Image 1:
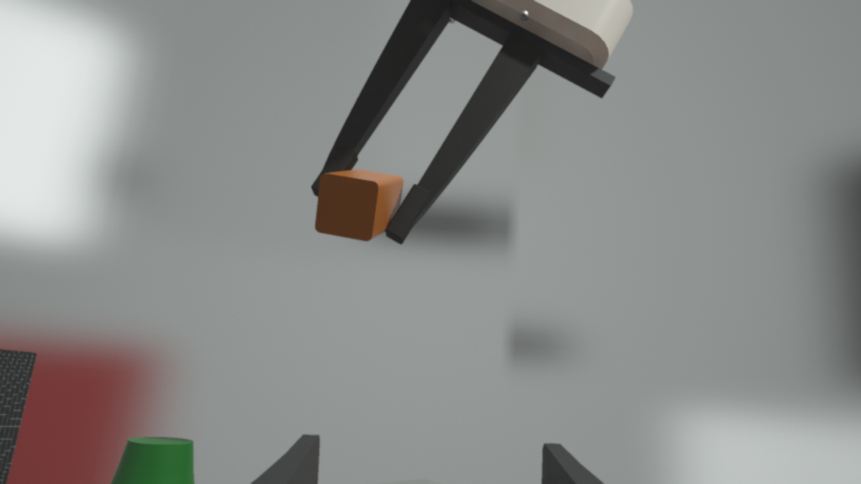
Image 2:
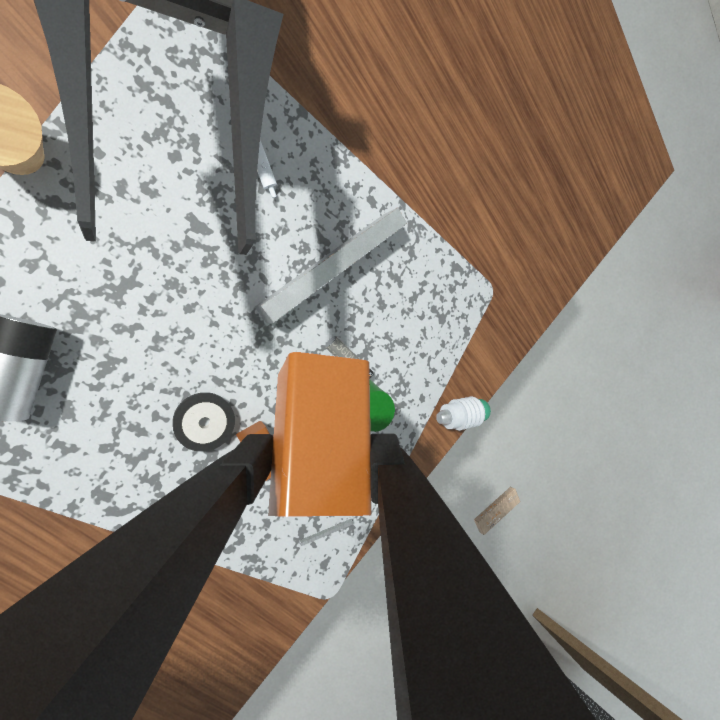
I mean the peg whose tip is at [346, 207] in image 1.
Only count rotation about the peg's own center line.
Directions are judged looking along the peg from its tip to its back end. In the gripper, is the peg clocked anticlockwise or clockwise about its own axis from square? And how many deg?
anticlockwise, 20°
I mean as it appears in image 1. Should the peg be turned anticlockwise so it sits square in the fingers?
no
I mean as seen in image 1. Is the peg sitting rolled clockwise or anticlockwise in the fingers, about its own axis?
anticlockwise
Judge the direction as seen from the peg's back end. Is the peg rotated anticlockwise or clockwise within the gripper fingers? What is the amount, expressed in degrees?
clockwise, 20°
